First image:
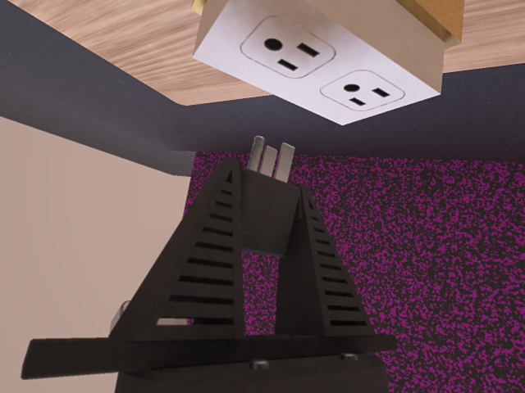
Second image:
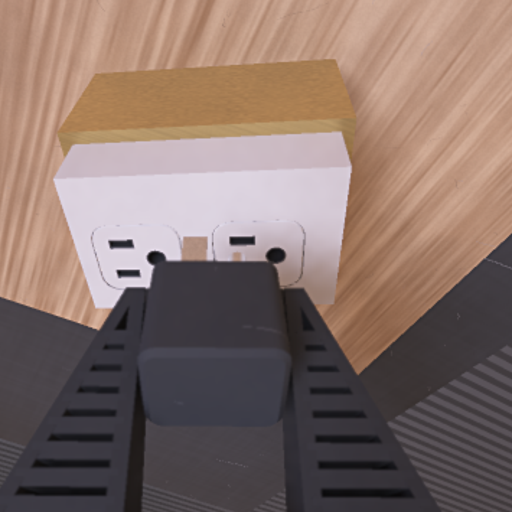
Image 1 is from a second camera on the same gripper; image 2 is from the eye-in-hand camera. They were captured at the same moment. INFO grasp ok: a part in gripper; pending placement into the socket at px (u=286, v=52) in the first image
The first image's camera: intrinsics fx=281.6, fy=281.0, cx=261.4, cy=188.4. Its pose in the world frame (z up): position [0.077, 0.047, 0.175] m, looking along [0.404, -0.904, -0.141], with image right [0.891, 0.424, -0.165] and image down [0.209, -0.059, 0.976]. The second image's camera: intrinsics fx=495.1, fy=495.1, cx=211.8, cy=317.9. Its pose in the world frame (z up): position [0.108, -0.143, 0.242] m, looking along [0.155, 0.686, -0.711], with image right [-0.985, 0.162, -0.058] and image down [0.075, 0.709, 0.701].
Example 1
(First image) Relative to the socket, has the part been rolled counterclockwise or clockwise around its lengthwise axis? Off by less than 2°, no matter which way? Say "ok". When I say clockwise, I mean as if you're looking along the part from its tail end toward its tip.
Clockwise

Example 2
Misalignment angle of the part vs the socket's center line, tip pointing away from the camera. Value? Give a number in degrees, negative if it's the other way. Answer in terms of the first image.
-1

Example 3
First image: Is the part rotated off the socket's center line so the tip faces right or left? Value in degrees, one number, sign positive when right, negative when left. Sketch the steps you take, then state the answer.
Tip at (270, 142)
30 mm back along its center line: (254, 208)
If it were straight, that would be at (259, 209)
The difference has a component of 5.1 px left
At about 2.34 px/mm, that's 5.1 / 2.34 = 2.2 mm
Its tail end leans asin(2.2 / 30) = 4° that way, so its tip points right
Final answer: 4

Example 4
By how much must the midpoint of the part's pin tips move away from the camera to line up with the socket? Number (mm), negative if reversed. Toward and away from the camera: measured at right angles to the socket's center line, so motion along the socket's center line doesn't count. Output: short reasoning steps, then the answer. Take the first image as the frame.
The first image: tip at (270, 142), socket at (286, 52)
The second image: tip at (215, 258), socket at (258, 256)
Let g be the gap along the axis, d the offset away from the first image's camera, and s the offset to the right in the first image
s ≈ -0.1 mm
In the first image it looks 36.4 mm out along the axis: 0.83 g + 0.56 d = 36.4
In the second image it looks 0.3 mm out along the axis: 0.61 g - 0.69 d + 0.39 s = 0.3
Solving: g = 27.7 mm, d = 24.0 mm
Final answer: -24.0

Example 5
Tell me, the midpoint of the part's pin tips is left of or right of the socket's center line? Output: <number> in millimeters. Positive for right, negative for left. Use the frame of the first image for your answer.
-0.1
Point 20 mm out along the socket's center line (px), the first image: (278, 102)
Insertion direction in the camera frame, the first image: [0.16, -0.98, 0.14]
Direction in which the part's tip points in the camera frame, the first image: [0.24, -0.96, 0.12]
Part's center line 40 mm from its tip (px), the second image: (214, 367)
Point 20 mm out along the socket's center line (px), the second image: (258, 295)
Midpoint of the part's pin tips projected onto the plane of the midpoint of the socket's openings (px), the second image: (219, 203)
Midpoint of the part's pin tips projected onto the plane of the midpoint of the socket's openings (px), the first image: (280, 84)
